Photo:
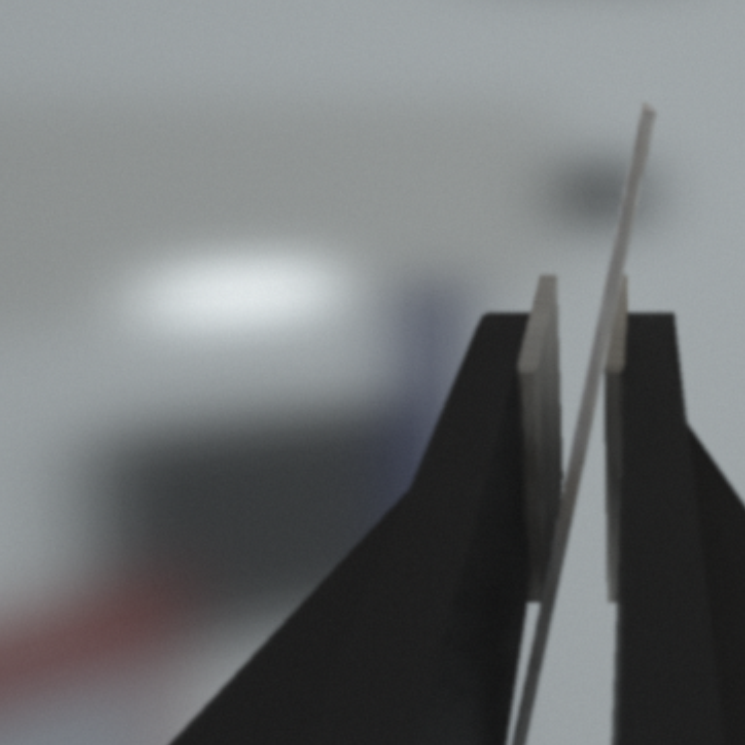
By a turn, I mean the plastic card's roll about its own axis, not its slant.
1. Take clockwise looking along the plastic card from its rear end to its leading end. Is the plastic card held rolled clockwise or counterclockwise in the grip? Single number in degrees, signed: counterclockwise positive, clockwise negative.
-12
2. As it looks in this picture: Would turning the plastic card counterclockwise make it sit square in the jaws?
yes
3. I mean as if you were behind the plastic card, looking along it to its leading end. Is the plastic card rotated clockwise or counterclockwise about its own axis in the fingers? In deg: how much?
12° clockwise
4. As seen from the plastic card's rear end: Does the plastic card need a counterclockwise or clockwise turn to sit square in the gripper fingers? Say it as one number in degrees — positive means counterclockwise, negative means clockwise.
12
